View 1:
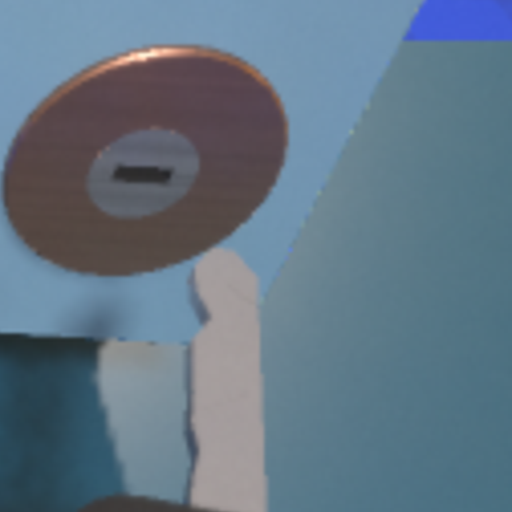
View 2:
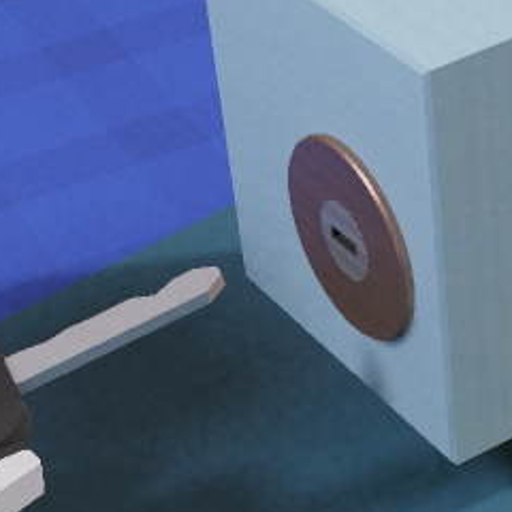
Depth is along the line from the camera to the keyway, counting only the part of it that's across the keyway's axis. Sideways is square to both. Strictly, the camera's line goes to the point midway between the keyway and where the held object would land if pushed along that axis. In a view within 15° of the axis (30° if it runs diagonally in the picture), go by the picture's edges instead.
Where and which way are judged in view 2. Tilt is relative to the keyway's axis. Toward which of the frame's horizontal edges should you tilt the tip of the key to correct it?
Toward the bottom edge
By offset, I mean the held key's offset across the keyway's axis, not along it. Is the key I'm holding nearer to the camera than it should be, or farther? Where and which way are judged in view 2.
It's nearer than it should be.
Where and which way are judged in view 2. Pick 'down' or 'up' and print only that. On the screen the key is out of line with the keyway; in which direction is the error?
up
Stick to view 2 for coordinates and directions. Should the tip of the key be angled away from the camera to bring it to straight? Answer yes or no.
yes
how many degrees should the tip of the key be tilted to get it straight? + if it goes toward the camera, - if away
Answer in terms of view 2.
-15°
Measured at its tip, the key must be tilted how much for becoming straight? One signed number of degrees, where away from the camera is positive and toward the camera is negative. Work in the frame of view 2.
+15°
